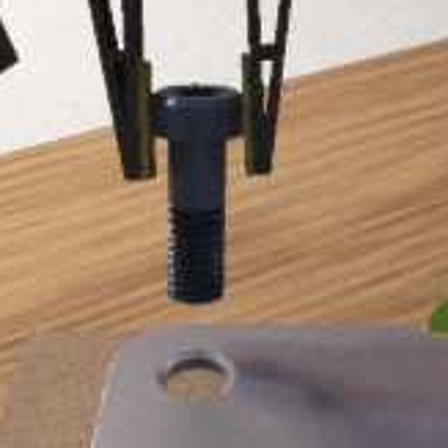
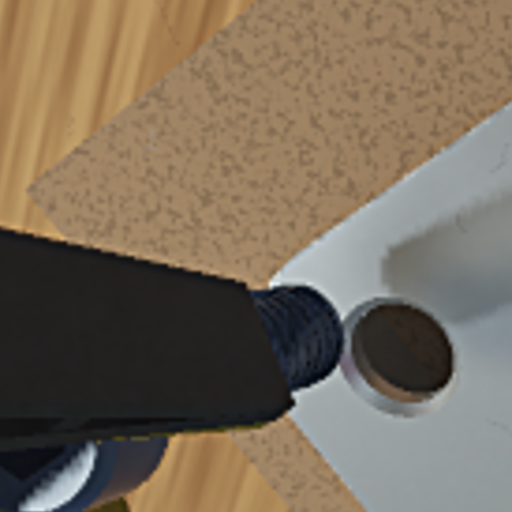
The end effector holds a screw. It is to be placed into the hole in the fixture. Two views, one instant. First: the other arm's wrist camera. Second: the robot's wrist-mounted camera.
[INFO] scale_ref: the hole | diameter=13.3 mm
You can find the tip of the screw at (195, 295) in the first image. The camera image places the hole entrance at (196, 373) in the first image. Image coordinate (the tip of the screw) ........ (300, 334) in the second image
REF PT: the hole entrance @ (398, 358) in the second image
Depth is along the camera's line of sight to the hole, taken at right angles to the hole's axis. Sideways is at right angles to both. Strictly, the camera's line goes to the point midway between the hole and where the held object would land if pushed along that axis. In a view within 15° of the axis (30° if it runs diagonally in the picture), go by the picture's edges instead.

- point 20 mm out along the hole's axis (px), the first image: (191, 291)
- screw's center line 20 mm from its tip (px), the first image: (196, 200)
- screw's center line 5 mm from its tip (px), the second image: (274, 341)
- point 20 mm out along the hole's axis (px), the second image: (326, 431)
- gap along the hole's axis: 12.3 mm
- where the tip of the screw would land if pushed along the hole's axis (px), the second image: (347, 295)
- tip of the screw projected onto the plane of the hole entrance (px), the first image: (198, 343)

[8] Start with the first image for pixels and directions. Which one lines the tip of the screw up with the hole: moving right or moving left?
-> left

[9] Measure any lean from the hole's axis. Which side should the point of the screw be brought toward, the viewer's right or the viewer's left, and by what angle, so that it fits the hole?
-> The viewer's right, 3°

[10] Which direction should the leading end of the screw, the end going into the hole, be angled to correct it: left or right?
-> right

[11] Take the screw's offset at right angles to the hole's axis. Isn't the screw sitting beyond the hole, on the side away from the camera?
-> Yes

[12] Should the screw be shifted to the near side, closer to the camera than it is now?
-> Yes

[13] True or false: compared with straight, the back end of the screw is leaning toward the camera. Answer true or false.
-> false

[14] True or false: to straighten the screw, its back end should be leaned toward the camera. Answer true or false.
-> true
